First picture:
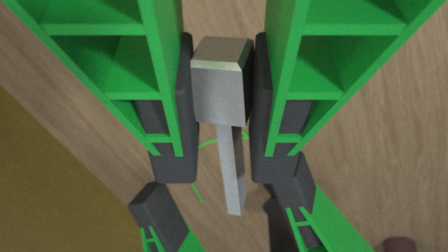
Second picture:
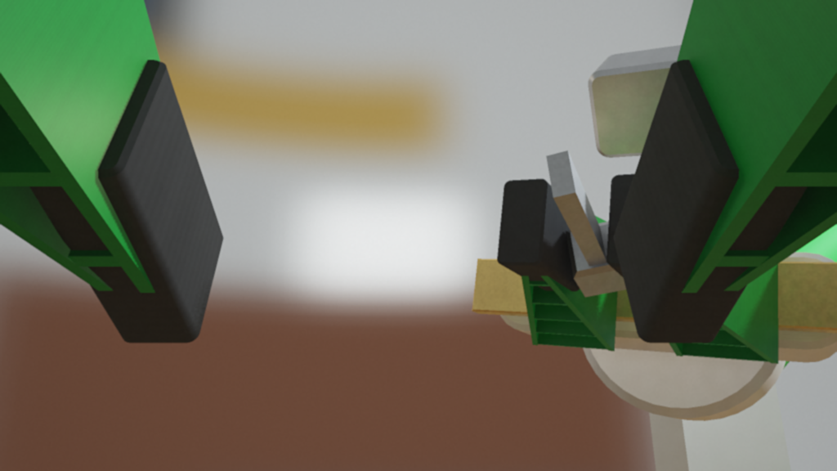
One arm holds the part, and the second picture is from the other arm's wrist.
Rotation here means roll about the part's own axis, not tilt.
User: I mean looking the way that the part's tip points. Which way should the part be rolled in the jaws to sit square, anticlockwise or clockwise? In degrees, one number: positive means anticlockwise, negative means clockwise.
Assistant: 15
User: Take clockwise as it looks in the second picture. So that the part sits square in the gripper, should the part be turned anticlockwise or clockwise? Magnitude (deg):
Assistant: clockwise, 15 deg
